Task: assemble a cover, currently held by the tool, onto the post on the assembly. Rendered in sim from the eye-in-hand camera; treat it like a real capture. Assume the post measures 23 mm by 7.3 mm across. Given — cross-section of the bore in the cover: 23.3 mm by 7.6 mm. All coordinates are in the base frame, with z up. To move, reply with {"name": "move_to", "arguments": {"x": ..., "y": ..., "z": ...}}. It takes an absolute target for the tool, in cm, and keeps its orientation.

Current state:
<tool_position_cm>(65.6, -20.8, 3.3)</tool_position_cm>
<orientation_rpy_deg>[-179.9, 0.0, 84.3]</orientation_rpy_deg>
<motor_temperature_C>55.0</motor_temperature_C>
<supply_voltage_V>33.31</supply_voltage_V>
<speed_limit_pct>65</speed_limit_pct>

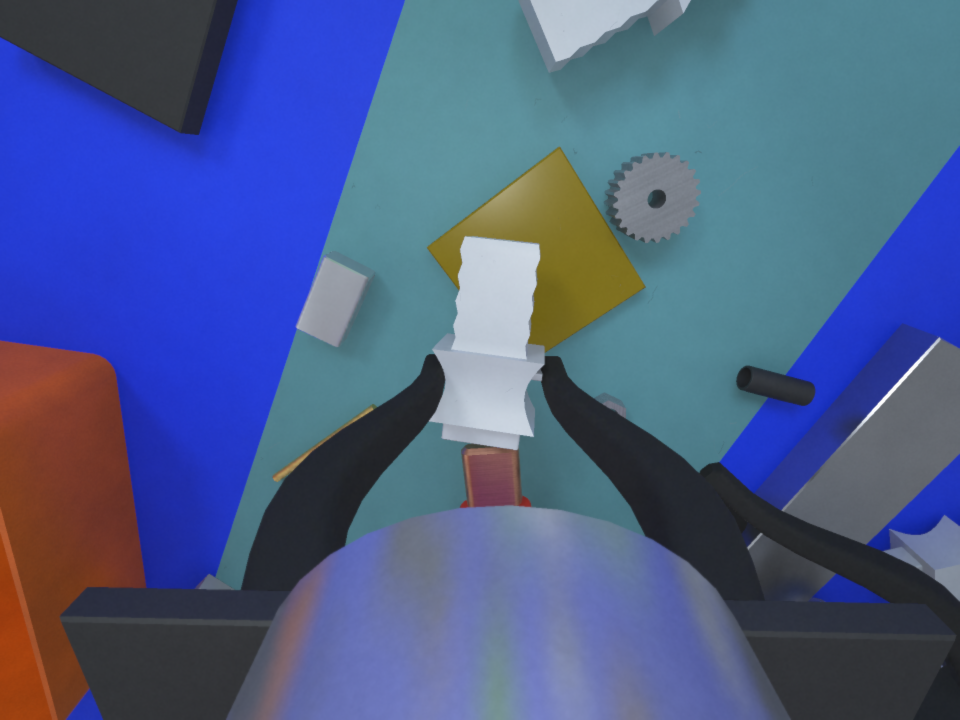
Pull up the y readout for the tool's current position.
-20.8 cm
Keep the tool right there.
{"name": "move_to", "arguments": {"x": 65.6, "y": -20.8, "z": 3.3}}
